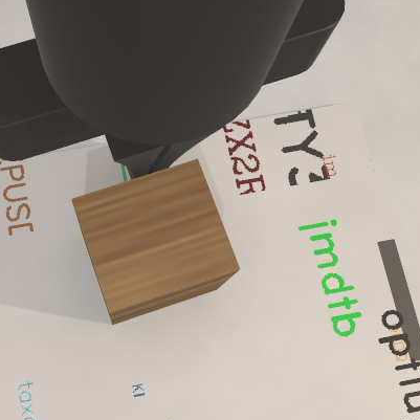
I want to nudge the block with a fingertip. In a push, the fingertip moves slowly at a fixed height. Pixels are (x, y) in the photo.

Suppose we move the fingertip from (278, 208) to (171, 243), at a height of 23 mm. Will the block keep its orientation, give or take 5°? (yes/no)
yes
